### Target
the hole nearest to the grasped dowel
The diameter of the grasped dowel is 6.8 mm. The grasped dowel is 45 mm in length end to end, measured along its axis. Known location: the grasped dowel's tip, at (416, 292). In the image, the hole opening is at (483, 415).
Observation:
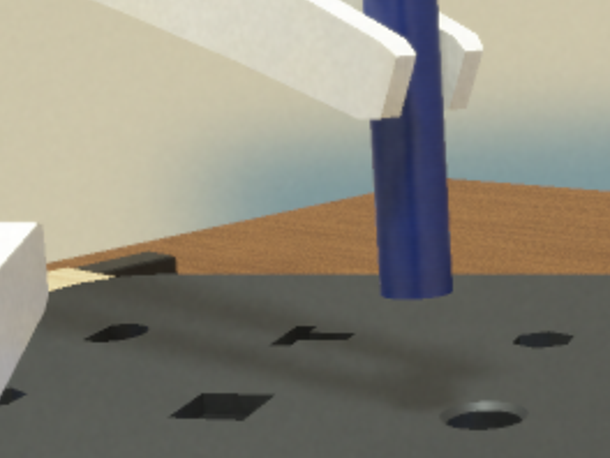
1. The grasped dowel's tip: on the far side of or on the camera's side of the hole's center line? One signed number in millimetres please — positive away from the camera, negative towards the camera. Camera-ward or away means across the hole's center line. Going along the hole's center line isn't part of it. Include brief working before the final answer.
Leading end at (416, 292), hole at (483, 415)
Gap along the axis ≈ 11.5 mm
Pushed straight in, it lands at (424, 410)
Its miss has a component of 8.1 px away from the camera
Scale that way ≈ 3.3 px/mm
Offset = 8.1 / 3.3 = 2.5 mm
So: 2.5

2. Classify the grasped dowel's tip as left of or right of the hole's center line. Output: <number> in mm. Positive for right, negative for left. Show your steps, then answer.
Leading end at (416, 292), hole at (483, 415)
Gap along the axis ≈ 11.5 mm
Pushed straight in, it lands at (424, 410)
Its miss has a component of 58.9 px left
Scale that way ≈ 10.62 px/mm
Offset = 58.9 / 10.62 = 5.5 mm
So: -5.5
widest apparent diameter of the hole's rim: 75 px
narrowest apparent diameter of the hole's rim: 23 px
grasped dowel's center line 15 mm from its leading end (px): (407, 131)
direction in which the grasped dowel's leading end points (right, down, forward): [0.06, 0.98, 0.17]
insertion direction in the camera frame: [0.07, 0.97, 0.21]
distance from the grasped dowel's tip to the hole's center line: 6.1 mm
